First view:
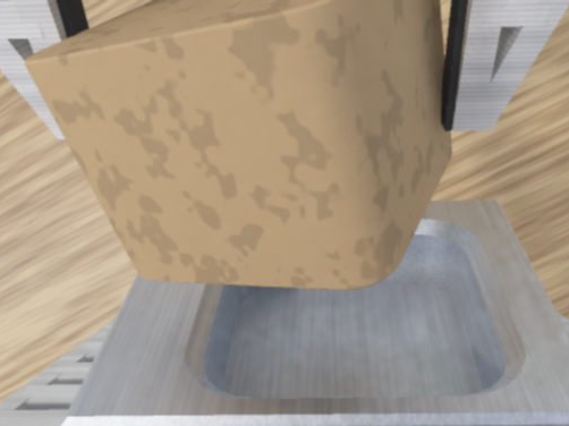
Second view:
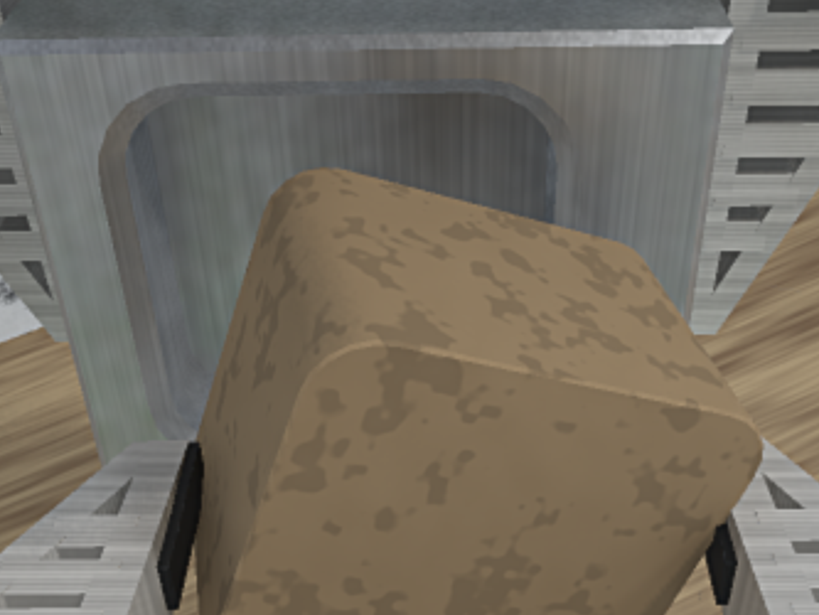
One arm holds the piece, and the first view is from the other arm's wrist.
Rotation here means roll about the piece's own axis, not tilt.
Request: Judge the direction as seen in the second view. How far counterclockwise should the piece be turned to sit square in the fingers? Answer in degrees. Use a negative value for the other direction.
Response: 22
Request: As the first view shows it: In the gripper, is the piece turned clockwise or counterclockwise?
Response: Clockwise
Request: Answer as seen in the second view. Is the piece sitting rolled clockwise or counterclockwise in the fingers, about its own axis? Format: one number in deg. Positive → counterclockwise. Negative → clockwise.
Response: -22
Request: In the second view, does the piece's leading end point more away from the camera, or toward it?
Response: Away
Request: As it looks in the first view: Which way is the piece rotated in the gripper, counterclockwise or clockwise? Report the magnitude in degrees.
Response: 22° clockwise
